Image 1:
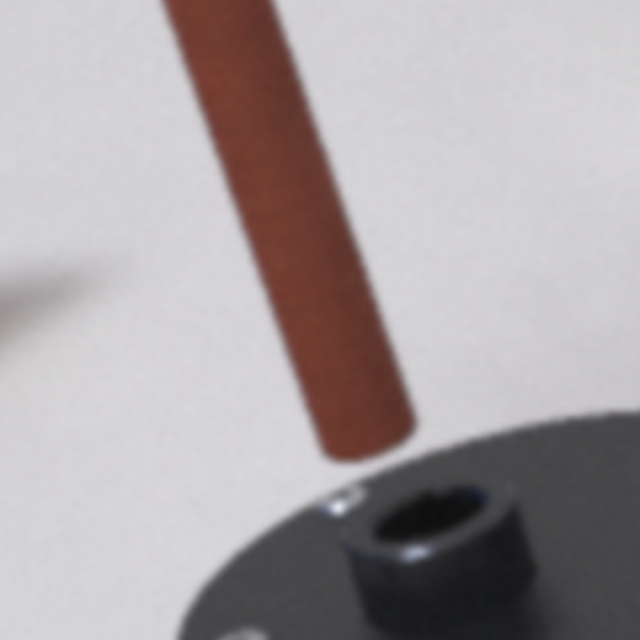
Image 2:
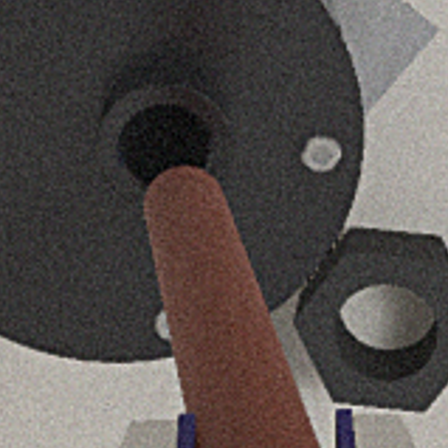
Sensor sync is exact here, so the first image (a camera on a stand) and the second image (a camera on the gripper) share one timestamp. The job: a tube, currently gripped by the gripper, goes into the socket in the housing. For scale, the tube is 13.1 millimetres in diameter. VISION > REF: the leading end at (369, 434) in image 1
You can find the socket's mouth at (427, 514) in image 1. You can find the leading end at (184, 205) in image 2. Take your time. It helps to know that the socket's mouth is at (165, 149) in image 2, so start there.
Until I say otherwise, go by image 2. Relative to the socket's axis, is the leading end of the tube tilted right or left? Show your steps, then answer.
Leading end at (184, 205)
50 mm back along its center line: (216, 314)
If it were straight, that would be at (187, 358)
The difference has a component of 28.5 px right
At about 7.59 px/mm, that's 28.5 / 7.59 = 3.8 mm
Its back end leans asin(3.8 / 50) = 4° that way, so its leading end points left
Final answer: left
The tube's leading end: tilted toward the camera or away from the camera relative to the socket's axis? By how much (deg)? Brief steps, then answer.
If it were straight, the tube would be seen about 24° from end-on
It's seen about 17° from end-on
Its back end leans 24 - 17 = 7° toward the camera, so its leading end points away from the camera
Final answer: 7° away
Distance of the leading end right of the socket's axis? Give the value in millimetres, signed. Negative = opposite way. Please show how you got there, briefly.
Leading end at (184, 205), socket at (165, 149)
Gap along the axis ≈ 10.7 mm
Pushed straight in, it lands at (183, 179)
Its miss has a component of 17.8 px right
Scale that way ≈ 5.99 px/mm
Offset = 17.8 / 5.99 = 3.0 mm
Final answer: 3.0
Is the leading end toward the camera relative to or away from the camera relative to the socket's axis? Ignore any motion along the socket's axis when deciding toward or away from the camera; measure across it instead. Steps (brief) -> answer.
Image 2: leading end at (184, 205), socket at (165, 149)
Image 1: leading end at (369, 434), socket at (427, 514)
Let g be the gap along the axis, d the offset away from image 2's camera, and s the offset to the right in image 2
s ≈ 3.0 mm
In image 2 it looks 9.0 mm out along the axis: 0.37 g + 0.93 d - 0.01 s = 9.0
In image 1 it looks 11.6 mm out along the axis: 0.93 g + 0.36 d - 0.09 s = 11.6
Solving: g = 10.6 mm, d = 5.5 mm
Final answer: away
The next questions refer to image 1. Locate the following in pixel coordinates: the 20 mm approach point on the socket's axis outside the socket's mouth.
(385, 370)
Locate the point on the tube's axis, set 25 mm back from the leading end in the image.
(311, 267)
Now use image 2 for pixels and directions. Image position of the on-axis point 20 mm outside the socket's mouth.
(165, 197)
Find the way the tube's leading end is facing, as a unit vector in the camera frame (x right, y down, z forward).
[-0.11, -0.27, 0.96]
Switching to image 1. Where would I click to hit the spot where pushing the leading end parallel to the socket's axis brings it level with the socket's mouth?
(391, 510)
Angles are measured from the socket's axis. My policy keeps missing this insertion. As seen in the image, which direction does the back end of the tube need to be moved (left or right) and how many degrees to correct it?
Right, 2 degrees
